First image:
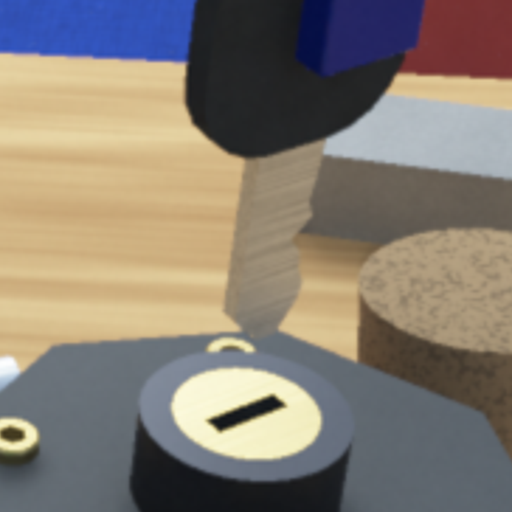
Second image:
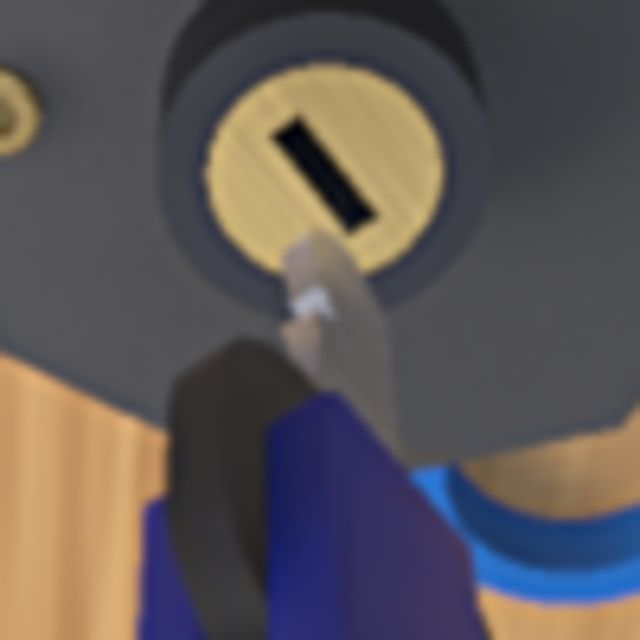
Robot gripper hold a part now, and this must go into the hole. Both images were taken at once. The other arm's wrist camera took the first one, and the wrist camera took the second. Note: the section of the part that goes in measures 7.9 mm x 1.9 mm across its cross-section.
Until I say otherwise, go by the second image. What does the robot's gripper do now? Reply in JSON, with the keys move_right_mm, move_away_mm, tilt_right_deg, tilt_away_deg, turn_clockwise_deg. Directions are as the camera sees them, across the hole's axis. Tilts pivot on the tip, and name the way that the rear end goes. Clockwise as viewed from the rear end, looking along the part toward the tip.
{"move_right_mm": 0.0, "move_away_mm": 0.0, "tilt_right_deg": 0, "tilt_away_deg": 0, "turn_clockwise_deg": 0}
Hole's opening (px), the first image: (246, 413)
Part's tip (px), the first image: (258, 331)
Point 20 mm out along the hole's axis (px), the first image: (273, 234)
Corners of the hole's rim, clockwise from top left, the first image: (203, 420), (273, 393), (289, 406), (219, 433)
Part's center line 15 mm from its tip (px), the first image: (279, 192)
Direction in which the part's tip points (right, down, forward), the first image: [-0.10, 0.83, 0.55]
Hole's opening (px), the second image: (324, 176)
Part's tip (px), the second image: (330, 253)
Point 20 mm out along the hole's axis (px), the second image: (336, 351)
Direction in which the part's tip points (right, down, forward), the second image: [-0.01, -0.63, 0.78]
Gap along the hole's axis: 9.4 mm
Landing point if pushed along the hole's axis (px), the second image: (325, 176)
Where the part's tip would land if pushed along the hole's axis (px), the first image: (246, 413)
